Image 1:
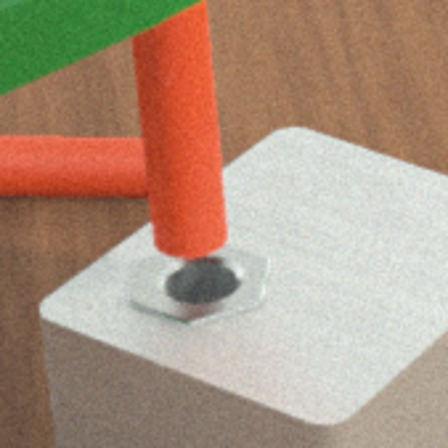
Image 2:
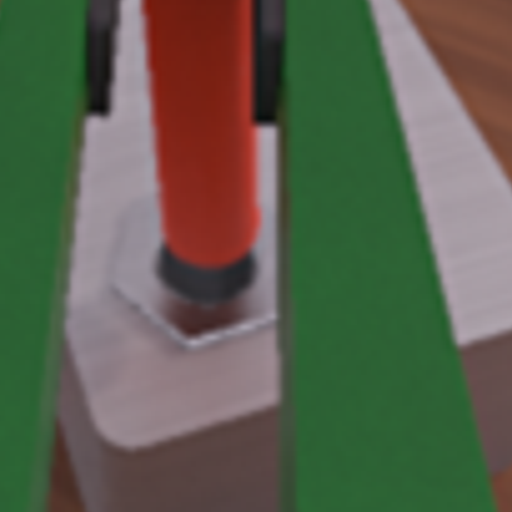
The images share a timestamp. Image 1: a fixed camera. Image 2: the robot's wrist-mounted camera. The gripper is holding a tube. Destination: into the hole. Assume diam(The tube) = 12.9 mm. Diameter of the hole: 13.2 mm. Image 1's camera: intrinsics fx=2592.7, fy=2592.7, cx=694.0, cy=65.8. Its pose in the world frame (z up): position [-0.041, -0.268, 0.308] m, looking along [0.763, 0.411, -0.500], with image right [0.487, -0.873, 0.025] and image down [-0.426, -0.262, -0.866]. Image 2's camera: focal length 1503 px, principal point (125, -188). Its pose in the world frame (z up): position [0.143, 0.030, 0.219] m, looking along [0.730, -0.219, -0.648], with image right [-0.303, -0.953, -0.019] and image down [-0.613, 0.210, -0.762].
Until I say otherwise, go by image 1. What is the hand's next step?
Tilt the tube's top 2.9° toward the camera, pivoting on its tip. Move the tube 1.0 mm right and 1.0 mm away from the camera. Then guide it straight in.
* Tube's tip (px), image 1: (191, 239)
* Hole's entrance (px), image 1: (200, 279)
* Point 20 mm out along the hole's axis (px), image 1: (192, 184)
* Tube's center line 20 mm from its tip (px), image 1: (180, 139)
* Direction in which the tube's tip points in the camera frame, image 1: [0.00, 0.89, 0.46]
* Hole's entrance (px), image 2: (206, 254)
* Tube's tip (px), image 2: (210, 222)
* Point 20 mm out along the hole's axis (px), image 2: (209, 163)
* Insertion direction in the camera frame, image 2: [0.02, 0.76, 0.65]
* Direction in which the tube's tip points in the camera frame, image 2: [0.07, 0.77, 0.64]
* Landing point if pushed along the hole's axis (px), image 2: (209, 263)
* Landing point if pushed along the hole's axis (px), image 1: (194, 283)

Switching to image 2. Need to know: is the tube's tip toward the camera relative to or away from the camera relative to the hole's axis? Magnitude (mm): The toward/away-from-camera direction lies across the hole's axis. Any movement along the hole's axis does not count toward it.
1.4 mm toward

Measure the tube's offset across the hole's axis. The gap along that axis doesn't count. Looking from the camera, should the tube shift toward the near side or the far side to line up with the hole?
Far side

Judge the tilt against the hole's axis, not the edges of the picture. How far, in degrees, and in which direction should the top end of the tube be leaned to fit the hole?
2.9° to the right
